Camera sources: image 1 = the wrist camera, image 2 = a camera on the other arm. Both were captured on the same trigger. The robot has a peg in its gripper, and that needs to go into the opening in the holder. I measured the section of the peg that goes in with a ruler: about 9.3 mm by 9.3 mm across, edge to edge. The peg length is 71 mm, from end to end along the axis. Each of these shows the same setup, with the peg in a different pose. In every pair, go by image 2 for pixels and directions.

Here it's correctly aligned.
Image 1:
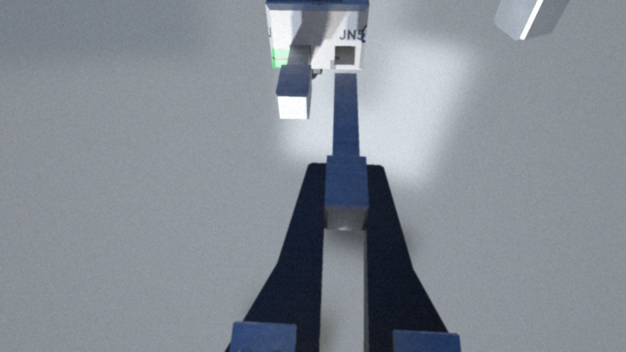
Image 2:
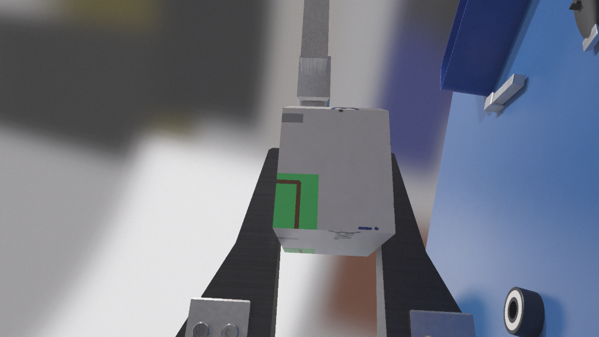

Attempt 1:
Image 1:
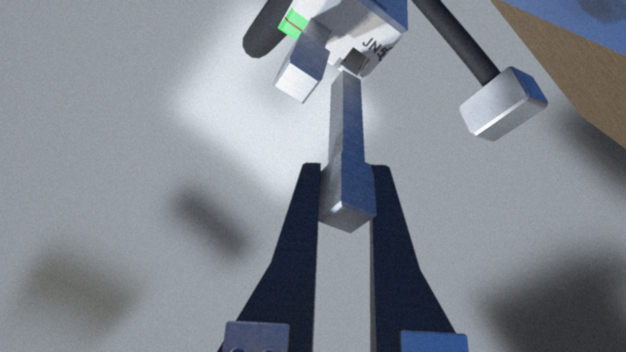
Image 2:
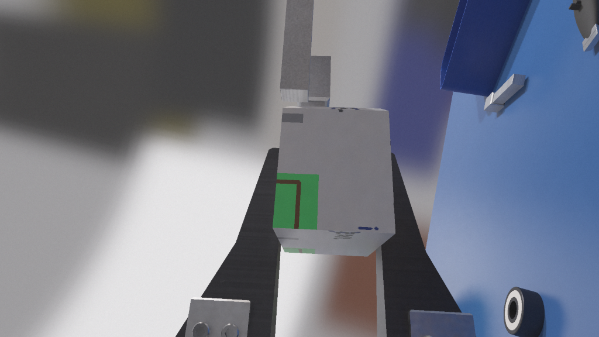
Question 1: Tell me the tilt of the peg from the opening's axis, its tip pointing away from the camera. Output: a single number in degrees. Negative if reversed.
8
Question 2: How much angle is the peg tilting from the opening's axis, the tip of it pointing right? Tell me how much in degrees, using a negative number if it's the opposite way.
0
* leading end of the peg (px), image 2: (294, 96)
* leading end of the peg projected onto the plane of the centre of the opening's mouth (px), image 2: (293, 117)
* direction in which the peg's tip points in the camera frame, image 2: [-0.06, 0.97, -0.25]
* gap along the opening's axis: 8 mm

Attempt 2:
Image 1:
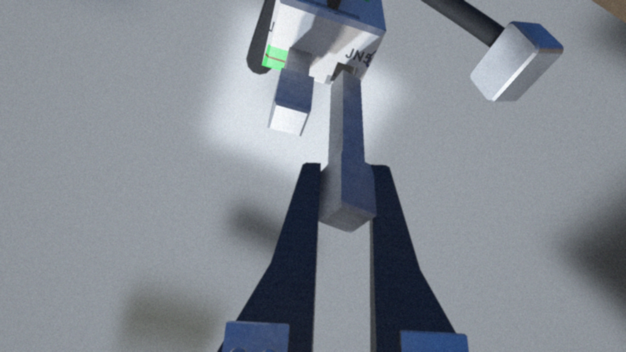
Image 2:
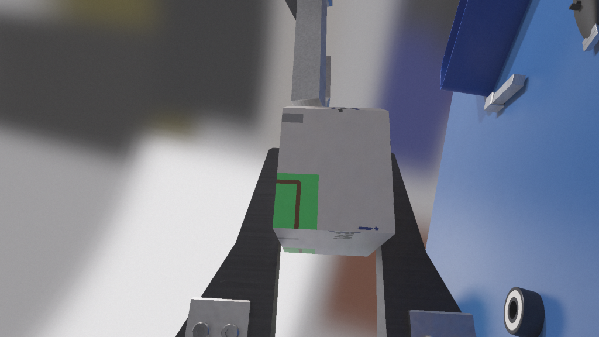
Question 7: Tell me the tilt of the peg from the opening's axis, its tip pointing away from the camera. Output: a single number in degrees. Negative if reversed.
0
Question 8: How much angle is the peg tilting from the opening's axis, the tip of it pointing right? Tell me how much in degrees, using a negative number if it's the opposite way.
1
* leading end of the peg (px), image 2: (308, 107)
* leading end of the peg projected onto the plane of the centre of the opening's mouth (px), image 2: (308, 116)
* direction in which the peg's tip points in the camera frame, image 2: [-0.04, 0.93, -0.37]
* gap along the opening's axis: 3 mm

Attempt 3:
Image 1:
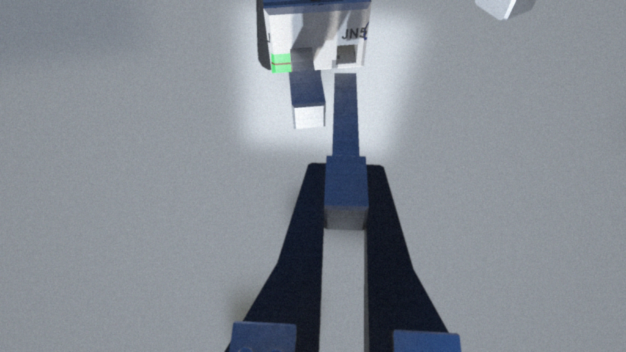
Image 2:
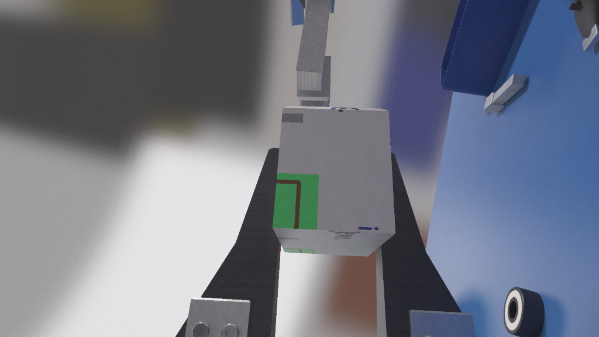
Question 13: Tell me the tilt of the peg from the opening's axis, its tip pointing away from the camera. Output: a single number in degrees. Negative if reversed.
-9
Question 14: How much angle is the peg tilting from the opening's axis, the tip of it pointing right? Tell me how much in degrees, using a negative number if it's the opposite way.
-3
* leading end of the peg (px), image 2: (308, 81)
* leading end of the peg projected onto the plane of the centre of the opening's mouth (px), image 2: (306, 123)
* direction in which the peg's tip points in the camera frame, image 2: [-0.11, 0.85, -0.51]
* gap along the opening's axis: 17 mm
